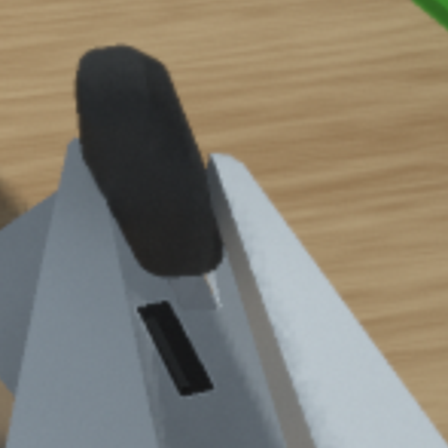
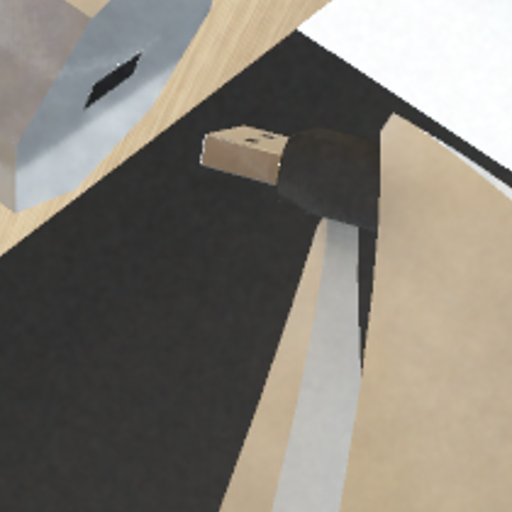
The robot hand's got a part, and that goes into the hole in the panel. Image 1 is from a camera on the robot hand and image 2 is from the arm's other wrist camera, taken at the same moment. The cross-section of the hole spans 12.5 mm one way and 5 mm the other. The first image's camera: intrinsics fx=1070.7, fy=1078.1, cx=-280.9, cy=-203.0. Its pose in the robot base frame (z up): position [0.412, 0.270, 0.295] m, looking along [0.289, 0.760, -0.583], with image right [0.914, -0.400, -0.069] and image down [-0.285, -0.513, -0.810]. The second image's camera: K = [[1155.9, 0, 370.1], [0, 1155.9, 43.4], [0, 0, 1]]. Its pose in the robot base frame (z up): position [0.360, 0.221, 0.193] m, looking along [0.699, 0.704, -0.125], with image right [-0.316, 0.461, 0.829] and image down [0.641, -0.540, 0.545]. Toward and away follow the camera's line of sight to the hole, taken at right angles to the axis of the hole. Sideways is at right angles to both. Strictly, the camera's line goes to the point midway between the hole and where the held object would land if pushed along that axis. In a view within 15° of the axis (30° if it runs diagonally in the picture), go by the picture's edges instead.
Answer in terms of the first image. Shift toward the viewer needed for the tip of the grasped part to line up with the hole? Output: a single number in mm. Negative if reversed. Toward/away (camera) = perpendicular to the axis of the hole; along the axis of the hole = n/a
1.1
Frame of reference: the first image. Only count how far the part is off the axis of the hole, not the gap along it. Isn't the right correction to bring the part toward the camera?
Yes
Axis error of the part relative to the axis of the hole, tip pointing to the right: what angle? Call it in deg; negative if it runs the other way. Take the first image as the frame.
16
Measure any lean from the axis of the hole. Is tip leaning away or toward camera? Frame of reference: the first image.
away
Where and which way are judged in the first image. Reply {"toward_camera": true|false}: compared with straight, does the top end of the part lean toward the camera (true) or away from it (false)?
{"toward_camera": true}
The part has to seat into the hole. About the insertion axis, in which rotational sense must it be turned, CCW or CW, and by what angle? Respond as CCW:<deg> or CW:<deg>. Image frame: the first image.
CCW:20
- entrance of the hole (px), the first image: (174, 347)
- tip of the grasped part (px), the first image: (193, 262)
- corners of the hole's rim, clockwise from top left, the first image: (135, 307), (168, 300), (216, 389), (180, 397)
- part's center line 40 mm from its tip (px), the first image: (119, 100)
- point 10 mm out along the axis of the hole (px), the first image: (187, 307)
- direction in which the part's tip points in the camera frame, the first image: [0.45, 0.68, 0.58]
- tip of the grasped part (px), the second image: (221, 144)
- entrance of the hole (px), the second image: (113, 79)
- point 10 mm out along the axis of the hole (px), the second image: (170, 117)
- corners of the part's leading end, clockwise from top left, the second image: (204, 133), (242, 125), (237, 154), (199, 165)
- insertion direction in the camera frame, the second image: [-0.83, -0.55, 0.13]
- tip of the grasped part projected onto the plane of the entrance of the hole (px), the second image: (119, 75)
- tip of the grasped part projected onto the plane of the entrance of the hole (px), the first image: (168, 335)
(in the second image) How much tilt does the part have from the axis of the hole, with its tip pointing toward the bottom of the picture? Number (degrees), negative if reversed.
18
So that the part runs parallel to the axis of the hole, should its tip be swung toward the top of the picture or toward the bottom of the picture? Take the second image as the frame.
up
